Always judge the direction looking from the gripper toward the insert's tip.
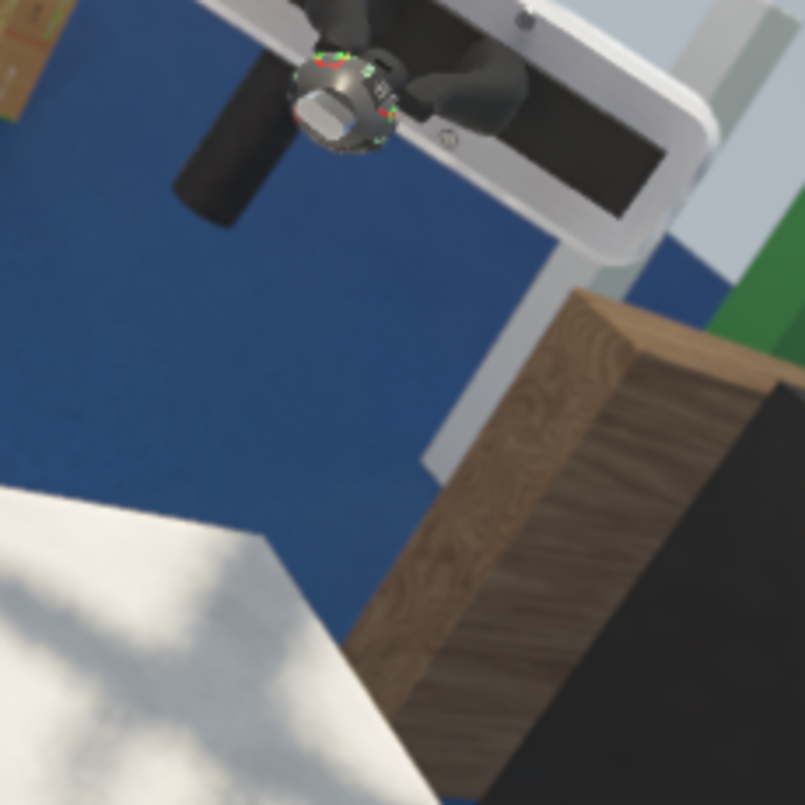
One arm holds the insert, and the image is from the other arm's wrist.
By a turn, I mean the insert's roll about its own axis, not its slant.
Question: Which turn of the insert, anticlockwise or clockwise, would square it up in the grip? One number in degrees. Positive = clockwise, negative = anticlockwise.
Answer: 4
